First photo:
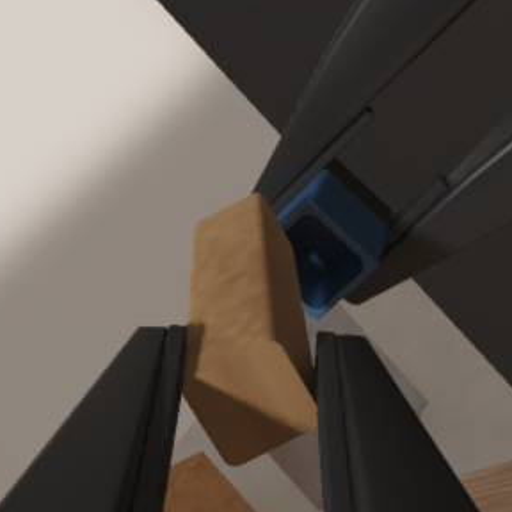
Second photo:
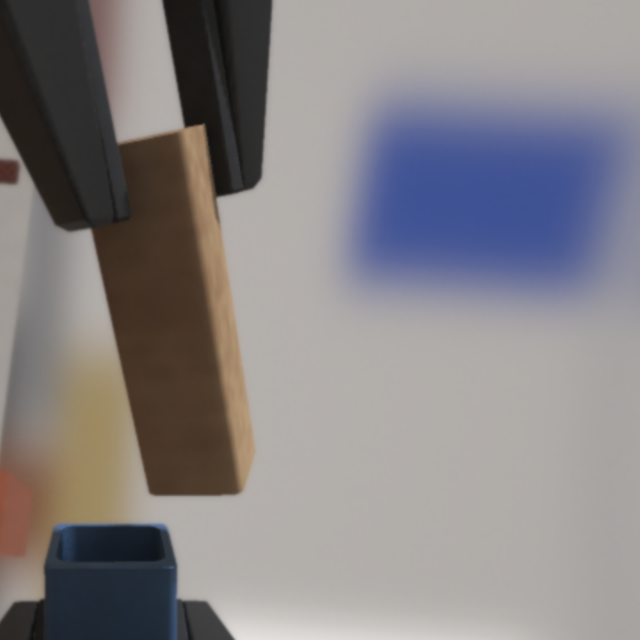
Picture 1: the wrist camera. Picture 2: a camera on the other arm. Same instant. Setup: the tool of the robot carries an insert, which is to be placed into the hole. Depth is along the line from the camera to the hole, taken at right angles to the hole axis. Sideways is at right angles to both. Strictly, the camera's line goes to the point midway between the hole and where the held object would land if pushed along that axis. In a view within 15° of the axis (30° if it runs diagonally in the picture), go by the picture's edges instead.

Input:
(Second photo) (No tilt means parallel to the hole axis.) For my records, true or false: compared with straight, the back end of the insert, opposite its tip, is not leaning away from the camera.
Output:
True
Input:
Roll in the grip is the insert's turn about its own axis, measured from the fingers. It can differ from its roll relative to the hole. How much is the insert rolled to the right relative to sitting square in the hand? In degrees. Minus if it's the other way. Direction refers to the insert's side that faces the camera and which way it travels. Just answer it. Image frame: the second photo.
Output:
+30
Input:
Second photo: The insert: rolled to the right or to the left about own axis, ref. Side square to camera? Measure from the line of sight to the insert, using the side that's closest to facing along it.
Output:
Left
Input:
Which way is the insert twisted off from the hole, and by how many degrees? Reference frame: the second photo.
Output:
Clockwise, 21°
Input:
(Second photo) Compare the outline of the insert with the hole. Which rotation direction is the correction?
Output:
Counterclockwise
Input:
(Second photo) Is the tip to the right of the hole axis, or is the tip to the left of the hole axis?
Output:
Right
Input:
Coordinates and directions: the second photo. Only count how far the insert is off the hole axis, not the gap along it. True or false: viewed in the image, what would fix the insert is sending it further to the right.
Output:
False
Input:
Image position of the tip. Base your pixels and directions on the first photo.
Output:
[244, 239]
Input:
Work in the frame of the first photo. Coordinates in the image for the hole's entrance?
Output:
[312, 262]
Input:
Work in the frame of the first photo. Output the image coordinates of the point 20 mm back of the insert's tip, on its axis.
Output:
[246, 295]
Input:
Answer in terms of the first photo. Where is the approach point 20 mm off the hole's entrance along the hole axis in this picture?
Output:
[287, 319]
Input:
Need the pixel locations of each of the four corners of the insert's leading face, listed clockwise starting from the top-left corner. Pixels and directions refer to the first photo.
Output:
[191, 224], [260, 189], [295, 252], [228, 287]
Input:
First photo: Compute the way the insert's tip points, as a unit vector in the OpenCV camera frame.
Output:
[-0.06, -0.23, 0.97]
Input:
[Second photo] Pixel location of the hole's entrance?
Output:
[110, 542]
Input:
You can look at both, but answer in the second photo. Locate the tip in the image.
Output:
[203, 470]
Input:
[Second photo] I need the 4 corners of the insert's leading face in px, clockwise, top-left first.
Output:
[170, 449], [257, 447], [242, 495], [145, 495]
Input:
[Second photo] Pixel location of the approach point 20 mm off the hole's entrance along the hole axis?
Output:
[110, 409]
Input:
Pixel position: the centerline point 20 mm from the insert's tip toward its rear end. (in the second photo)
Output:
[179, 343]
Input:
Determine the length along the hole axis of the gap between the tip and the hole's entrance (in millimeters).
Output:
11.0
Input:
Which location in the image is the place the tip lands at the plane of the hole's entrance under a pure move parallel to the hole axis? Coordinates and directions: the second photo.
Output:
[202, 542]
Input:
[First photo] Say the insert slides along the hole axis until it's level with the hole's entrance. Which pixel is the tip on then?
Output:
[260, 212]
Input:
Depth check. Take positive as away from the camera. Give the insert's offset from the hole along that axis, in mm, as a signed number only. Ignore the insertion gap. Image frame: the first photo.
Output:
-4.0
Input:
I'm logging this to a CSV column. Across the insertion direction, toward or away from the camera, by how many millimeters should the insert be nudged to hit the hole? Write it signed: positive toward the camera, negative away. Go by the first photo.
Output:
-4.0
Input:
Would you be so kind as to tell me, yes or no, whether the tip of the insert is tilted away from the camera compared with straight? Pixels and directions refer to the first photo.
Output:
Yes
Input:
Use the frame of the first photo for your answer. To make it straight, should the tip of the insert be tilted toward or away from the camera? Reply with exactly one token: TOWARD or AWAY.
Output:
TOWARD
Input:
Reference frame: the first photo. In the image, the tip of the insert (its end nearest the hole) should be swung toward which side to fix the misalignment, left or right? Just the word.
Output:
right
